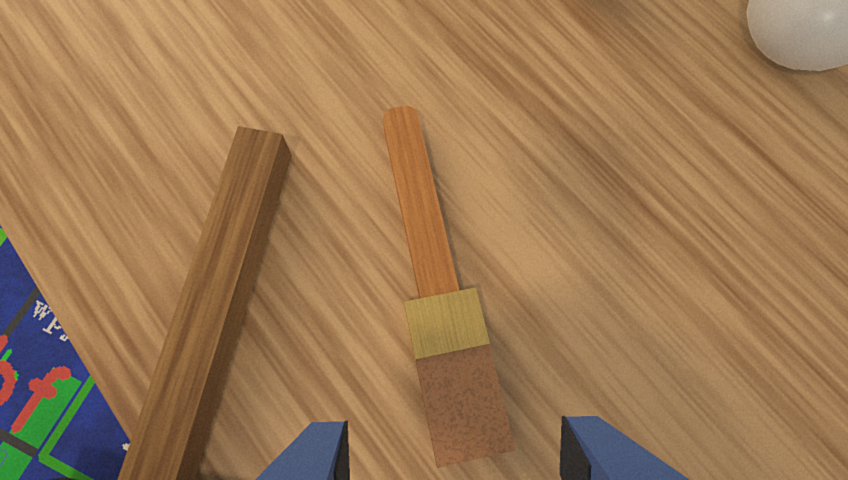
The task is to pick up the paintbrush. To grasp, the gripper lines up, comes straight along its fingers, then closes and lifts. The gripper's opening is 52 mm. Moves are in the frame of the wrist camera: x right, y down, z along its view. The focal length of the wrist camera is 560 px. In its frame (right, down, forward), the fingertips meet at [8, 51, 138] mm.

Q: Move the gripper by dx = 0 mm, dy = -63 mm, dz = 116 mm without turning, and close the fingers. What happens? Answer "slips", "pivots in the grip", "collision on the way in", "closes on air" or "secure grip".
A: closes on air
